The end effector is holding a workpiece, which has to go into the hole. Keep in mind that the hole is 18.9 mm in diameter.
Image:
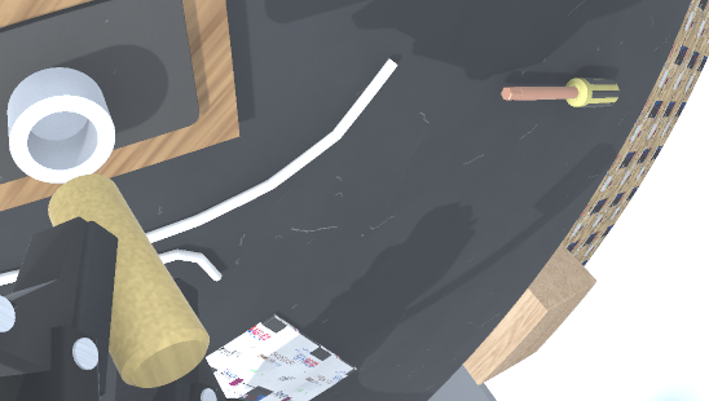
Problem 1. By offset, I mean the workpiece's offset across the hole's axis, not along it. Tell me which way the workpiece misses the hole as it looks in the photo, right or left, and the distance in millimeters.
Right, 1.4 millimeters
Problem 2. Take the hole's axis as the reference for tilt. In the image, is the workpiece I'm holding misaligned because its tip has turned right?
No
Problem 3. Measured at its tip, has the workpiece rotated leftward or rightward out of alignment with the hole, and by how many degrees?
Leftward, 8.8°
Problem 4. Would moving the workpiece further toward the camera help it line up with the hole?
No
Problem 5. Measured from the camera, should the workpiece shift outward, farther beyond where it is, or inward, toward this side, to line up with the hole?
Outward
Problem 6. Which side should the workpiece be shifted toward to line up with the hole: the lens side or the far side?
the far side
